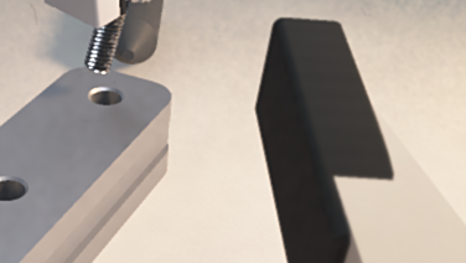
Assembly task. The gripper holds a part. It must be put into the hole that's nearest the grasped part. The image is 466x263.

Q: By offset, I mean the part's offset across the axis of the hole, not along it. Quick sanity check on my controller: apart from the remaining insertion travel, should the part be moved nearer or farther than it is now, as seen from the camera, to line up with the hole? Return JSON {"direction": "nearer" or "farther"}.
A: {"direction": "nearer"}
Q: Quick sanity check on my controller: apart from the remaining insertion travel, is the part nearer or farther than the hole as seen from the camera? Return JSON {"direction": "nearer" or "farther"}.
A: {"direction": "farther"}
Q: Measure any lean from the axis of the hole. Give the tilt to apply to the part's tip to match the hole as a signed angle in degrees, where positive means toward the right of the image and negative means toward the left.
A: +14°
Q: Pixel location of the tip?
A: (96, 68)
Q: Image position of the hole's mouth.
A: (106, 96)
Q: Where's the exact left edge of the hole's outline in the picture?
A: (90, 95)
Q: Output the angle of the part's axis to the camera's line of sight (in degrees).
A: 68°
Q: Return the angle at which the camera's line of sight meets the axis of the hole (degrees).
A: 60°
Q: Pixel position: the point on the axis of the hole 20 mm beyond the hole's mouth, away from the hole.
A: (107, 33)
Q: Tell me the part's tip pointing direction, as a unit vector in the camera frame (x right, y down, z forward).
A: [-0.26, 0.90, 0.35]
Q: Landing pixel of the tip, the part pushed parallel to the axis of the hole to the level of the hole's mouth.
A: (96, 92)
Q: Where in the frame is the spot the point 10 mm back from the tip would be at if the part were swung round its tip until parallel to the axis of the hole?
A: (97, 36)
